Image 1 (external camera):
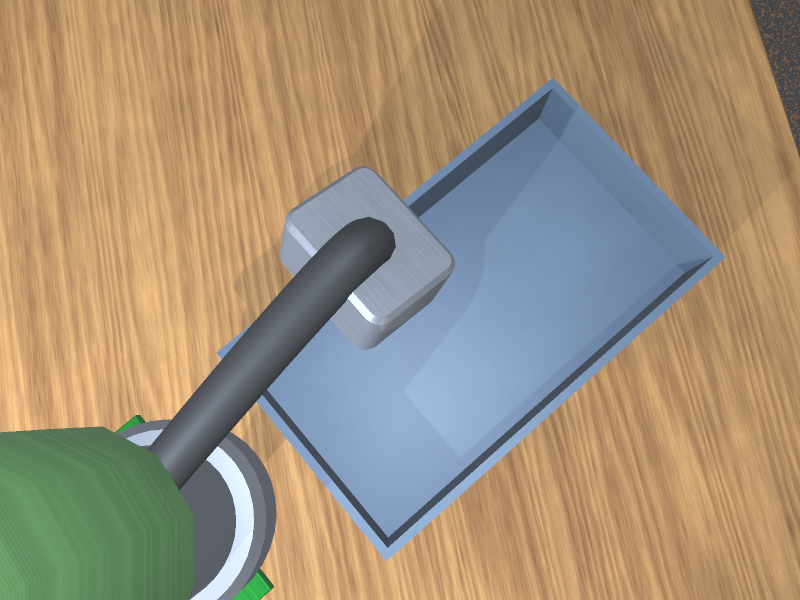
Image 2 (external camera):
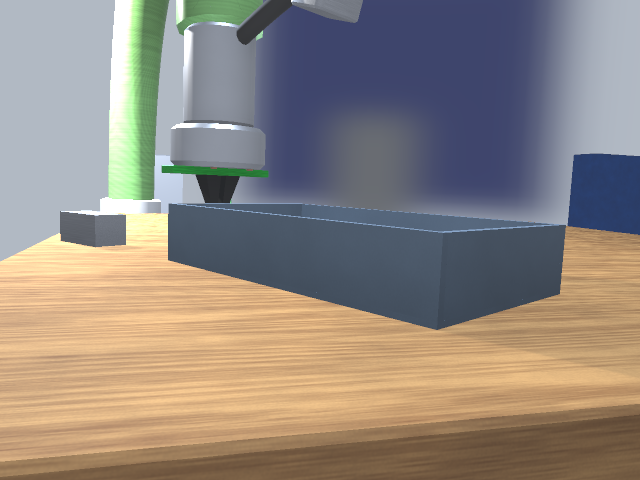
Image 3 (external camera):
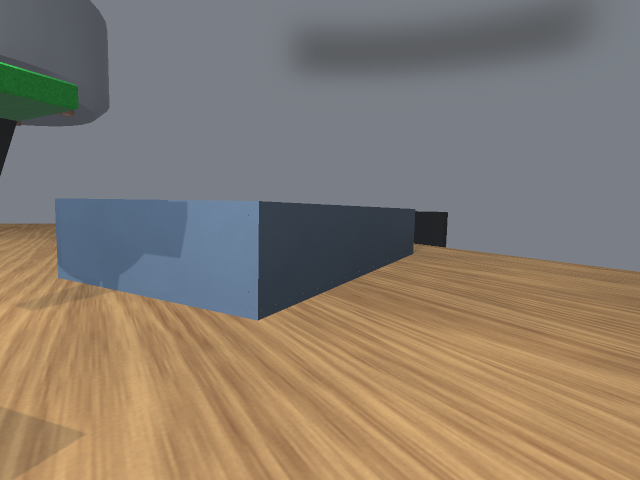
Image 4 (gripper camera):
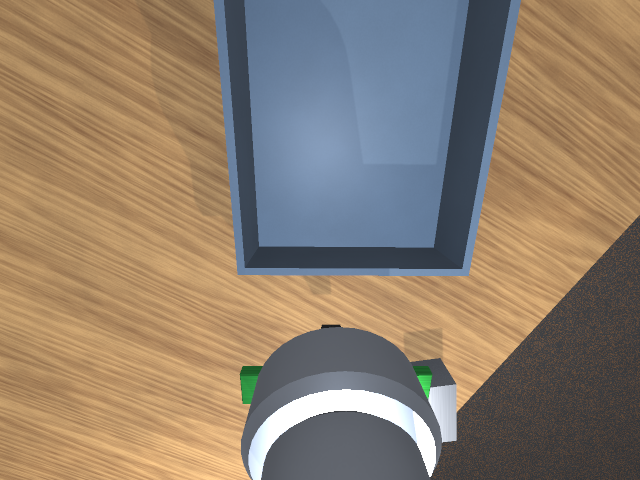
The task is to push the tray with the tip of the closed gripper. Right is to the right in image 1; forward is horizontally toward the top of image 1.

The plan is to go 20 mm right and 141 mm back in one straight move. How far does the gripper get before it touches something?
About 70 mm
